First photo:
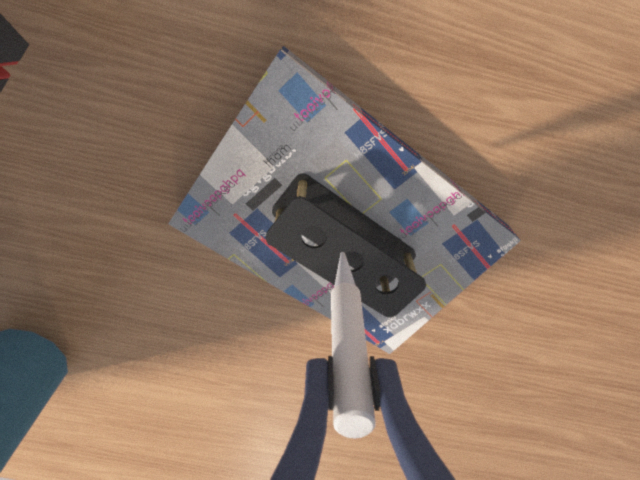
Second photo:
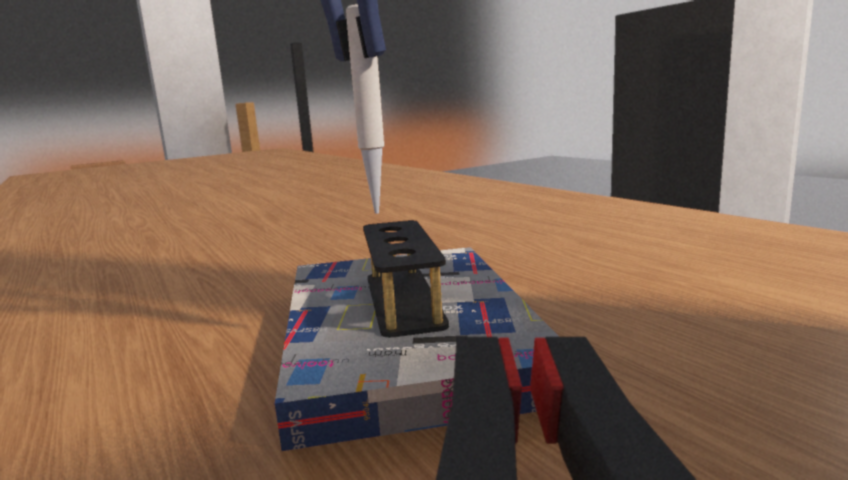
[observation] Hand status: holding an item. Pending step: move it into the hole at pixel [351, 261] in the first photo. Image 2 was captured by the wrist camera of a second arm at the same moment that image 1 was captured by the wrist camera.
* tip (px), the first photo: (342, 253)
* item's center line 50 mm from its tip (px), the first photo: (347, 321)
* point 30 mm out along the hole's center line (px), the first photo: (355, 295)
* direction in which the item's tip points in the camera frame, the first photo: [0.01, -0.50, 0.86]
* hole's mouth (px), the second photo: (395, 239)
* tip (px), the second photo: (376, 213)
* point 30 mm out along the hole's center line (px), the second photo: (391, 184)
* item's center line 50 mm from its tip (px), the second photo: (368, 111)
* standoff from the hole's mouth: 18.8 mm
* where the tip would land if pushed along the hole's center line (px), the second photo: (379, 249)
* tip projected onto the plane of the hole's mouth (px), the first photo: (341, 234)

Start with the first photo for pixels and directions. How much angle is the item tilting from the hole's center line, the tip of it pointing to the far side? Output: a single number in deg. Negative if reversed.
0.0

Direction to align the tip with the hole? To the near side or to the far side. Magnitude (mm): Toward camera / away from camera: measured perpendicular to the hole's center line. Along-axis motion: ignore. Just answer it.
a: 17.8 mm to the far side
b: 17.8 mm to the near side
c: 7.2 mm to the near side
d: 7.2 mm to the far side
a

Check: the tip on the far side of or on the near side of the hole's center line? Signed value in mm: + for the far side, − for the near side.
-17.8

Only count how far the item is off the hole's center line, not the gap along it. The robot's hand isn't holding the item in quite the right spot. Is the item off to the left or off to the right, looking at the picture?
It's off to the left.

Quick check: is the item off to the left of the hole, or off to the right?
It's off to the left.
